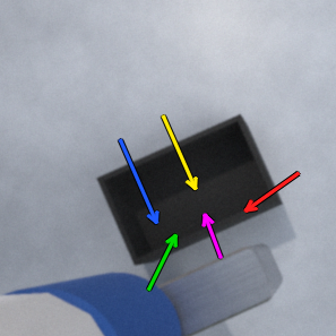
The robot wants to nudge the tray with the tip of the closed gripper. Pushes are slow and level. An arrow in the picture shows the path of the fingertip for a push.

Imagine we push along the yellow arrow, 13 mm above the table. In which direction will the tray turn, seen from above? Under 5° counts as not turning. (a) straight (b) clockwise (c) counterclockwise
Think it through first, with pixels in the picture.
The push goes from [163, 116] to [195, 188].
In the picture, it goes mostly down.
The center of mass is at [196, 192].
The push's line passes through the center of mass.
Pushing down, through the center of mass, slides it with almost no turn.
Answer: a
